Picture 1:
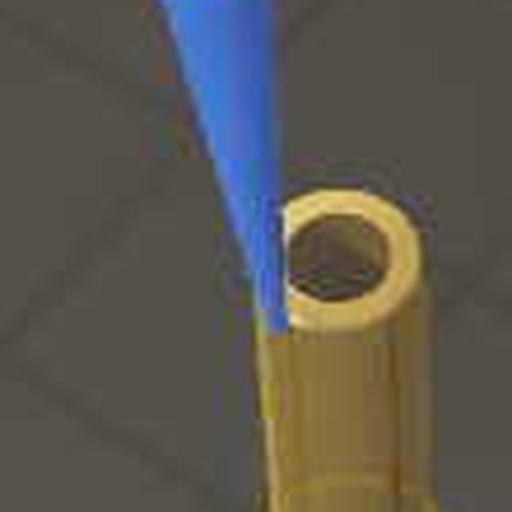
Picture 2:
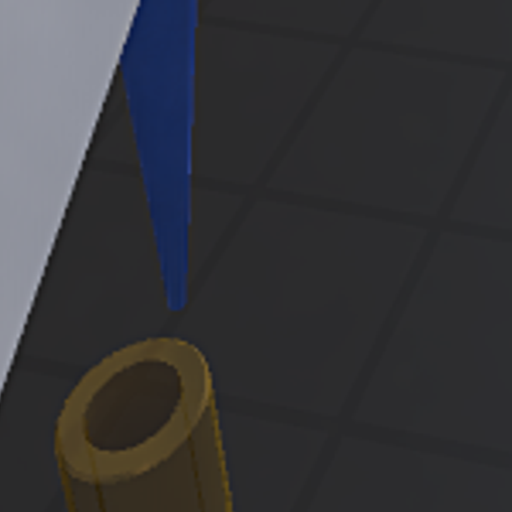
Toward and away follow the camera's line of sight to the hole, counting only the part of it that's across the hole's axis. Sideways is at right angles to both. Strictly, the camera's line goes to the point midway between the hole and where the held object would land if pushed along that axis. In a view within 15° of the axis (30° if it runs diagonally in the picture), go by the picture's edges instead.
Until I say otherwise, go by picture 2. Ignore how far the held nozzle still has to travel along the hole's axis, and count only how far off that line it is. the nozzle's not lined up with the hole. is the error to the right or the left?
to the right
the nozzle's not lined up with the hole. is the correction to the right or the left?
to the left
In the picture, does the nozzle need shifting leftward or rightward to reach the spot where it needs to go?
It needs shifting leftward.
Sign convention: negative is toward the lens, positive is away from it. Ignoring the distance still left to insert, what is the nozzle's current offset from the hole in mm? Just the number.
7
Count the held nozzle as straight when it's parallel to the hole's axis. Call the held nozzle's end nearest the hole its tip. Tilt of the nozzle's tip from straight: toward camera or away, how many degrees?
Away, 2°
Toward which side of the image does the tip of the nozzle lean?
Left
